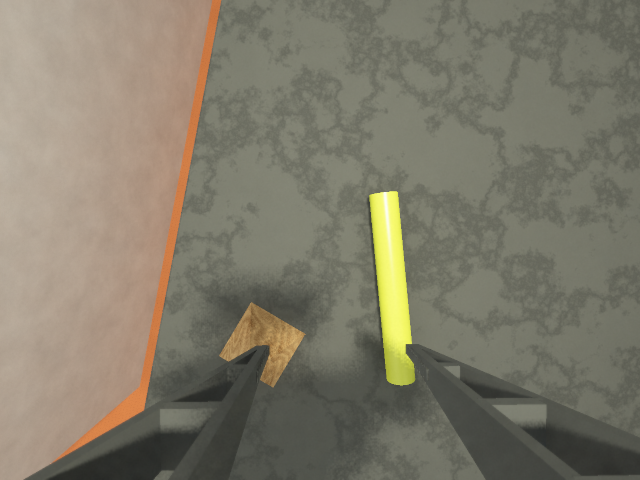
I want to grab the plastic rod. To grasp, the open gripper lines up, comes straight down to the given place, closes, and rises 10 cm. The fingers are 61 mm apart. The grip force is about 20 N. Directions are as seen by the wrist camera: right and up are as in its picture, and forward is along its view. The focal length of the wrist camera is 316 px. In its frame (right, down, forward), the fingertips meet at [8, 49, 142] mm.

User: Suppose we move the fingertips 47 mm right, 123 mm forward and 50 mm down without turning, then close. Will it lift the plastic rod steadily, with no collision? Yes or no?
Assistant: Yes

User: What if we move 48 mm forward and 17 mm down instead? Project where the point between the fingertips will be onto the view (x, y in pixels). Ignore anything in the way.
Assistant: [333, 349]

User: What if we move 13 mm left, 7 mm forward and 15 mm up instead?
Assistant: [309, 311]
